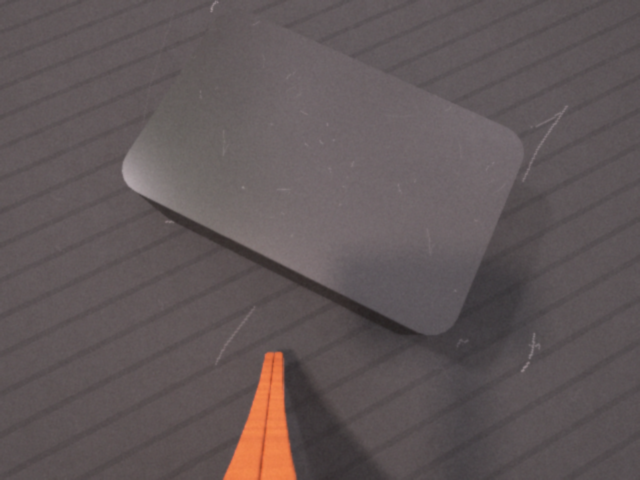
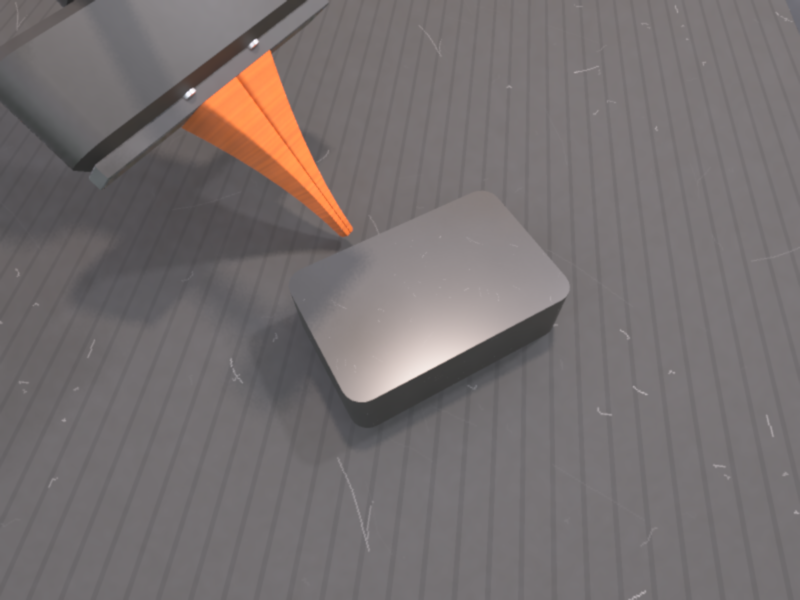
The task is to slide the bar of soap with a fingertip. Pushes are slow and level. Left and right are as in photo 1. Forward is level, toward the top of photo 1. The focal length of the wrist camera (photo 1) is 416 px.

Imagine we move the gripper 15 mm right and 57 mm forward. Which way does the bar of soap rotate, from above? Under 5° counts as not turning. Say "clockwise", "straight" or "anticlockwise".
straight
